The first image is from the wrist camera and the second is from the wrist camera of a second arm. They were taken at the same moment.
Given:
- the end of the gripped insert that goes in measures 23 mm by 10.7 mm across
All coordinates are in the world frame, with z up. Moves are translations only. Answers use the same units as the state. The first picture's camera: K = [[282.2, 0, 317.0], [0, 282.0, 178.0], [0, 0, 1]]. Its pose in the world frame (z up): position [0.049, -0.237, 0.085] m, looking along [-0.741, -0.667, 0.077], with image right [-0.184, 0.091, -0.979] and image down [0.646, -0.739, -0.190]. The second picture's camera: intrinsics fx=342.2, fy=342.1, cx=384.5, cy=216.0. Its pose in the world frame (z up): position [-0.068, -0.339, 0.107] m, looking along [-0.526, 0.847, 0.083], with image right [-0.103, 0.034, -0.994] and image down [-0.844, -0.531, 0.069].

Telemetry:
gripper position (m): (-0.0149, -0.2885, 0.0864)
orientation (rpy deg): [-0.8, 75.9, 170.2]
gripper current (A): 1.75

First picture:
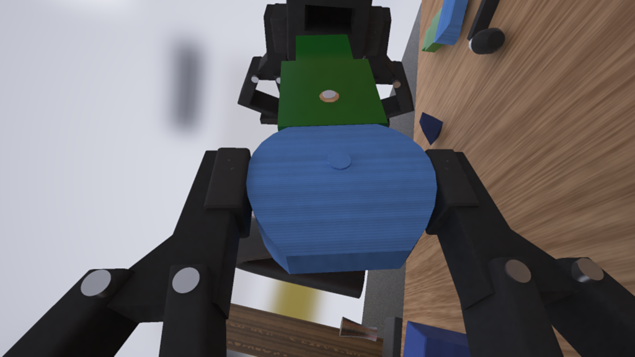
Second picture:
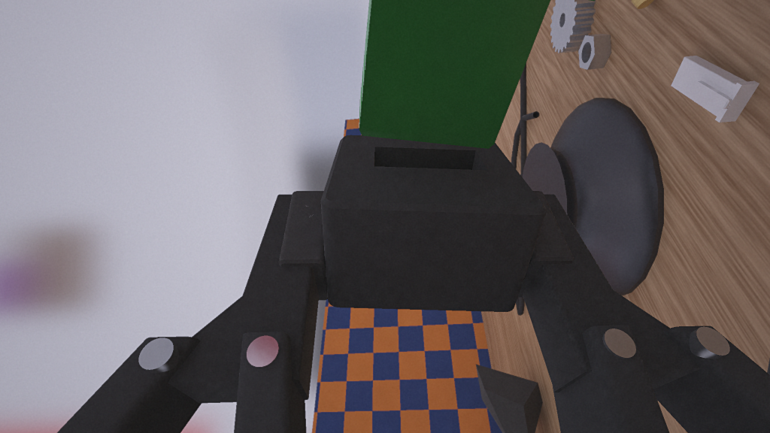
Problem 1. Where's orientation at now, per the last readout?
[-0.8, 75.9, 170.2]
